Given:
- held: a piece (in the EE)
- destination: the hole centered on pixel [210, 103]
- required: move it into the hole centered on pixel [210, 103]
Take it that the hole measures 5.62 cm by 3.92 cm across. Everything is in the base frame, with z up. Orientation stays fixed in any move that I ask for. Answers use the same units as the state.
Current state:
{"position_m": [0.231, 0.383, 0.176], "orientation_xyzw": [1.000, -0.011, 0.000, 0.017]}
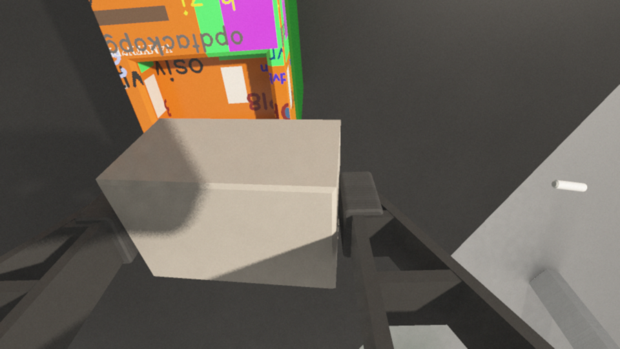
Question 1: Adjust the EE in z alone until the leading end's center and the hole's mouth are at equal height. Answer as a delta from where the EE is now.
[0.000, 0.000, -0.051]
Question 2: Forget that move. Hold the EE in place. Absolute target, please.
[0.231, 0.383, 0.176]
